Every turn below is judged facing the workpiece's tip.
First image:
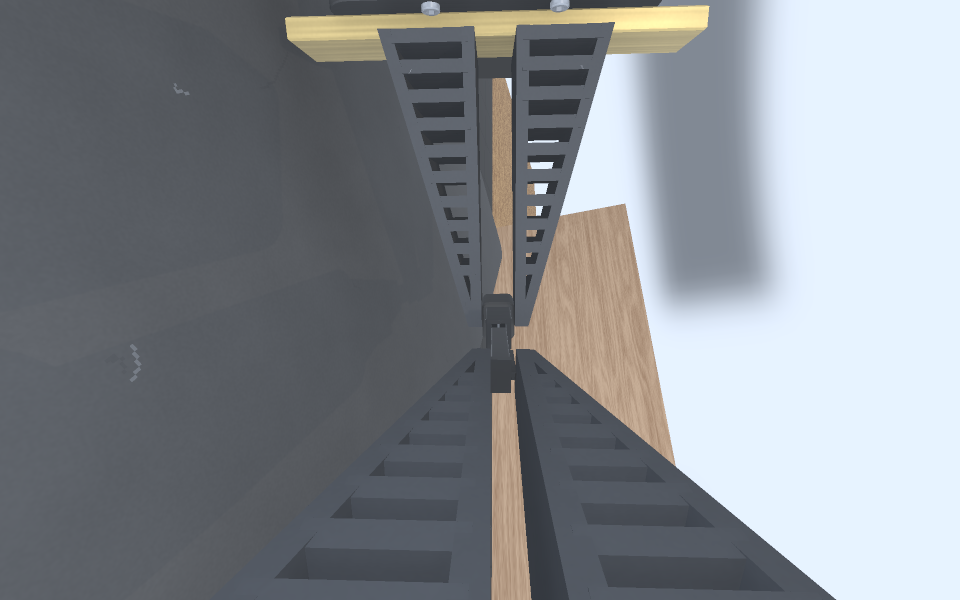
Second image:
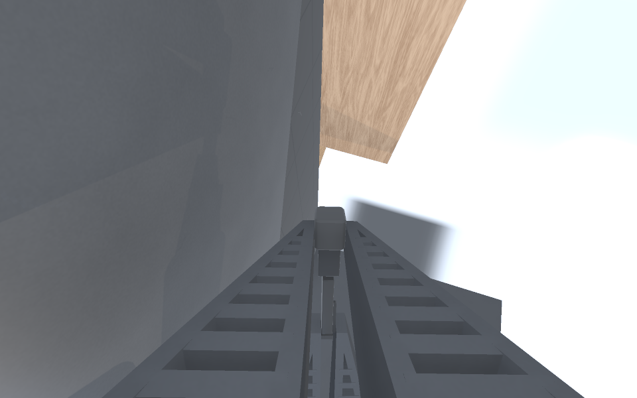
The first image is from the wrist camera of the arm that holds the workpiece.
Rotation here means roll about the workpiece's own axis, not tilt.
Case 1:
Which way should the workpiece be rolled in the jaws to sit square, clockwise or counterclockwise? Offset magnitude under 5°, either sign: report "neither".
neither
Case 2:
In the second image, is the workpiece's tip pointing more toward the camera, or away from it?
Toward
